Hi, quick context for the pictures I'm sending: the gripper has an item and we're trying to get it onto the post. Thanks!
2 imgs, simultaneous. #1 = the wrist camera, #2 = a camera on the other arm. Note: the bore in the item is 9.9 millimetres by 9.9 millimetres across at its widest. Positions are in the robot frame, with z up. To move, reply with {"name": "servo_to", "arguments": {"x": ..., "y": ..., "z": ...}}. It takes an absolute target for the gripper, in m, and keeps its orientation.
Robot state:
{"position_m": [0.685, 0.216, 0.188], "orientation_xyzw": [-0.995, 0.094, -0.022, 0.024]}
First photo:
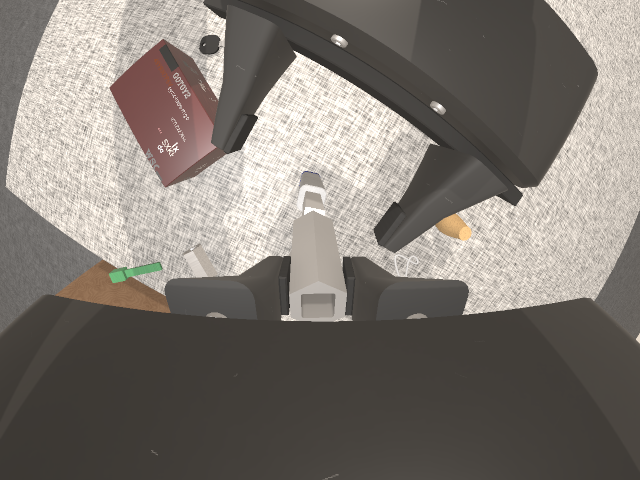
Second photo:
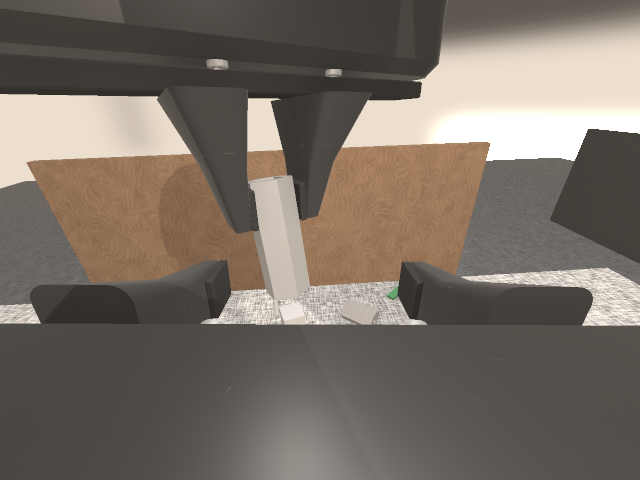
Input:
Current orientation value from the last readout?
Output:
[-0.995, 0.094, -0.022, 0.024]
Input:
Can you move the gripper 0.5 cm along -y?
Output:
{"name": "servo_to", "arguments": {"x": 0.685, "y": 0.211, "z": 0.188}}
